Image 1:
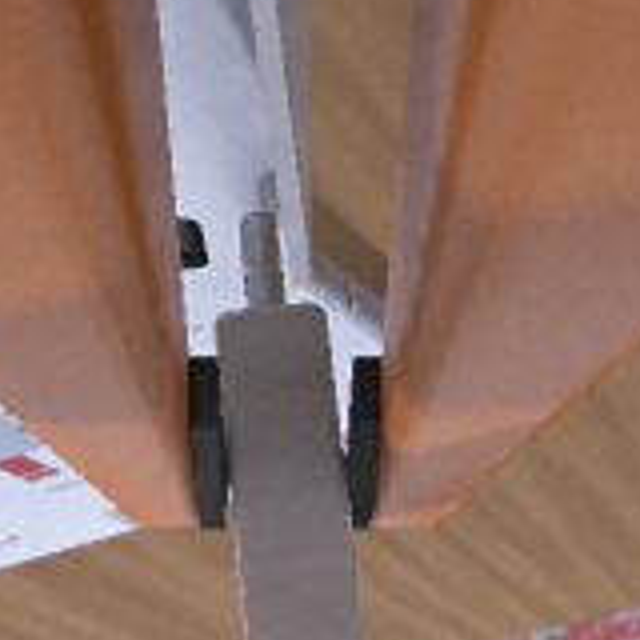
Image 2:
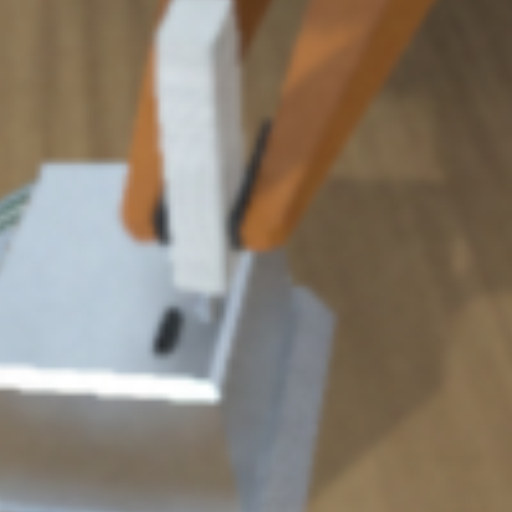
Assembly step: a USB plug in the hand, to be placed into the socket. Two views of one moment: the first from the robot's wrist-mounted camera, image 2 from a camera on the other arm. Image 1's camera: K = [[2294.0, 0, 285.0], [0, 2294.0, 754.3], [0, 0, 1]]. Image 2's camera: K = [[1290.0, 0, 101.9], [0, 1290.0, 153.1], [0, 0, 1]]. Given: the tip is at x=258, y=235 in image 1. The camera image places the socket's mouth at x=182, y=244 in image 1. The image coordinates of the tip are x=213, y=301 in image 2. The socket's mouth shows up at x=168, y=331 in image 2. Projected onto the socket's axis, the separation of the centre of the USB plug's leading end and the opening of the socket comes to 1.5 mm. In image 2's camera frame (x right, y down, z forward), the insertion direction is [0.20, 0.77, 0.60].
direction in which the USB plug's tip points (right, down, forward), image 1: [-0.11, -0.98, 0.18]
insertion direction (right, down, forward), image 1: [0.00, -0.98, 0.19]
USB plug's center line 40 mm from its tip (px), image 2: x=197, y=63
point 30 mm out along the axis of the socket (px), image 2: x=126, y=159
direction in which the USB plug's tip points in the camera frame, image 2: [0.10, 0.76, 0.65]
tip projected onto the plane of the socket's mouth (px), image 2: x=215, y=309
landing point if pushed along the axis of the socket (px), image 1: x=258, y=214

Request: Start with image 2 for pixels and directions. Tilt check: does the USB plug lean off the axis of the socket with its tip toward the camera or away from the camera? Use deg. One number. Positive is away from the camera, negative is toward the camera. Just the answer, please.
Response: 3

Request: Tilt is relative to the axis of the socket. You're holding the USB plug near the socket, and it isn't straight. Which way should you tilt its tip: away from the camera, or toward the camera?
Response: toward

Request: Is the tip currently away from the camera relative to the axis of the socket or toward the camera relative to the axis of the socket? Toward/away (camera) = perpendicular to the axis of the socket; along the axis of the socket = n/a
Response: away

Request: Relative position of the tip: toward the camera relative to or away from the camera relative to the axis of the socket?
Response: away

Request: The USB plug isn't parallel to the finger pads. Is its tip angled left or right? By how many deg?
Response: left, 6°
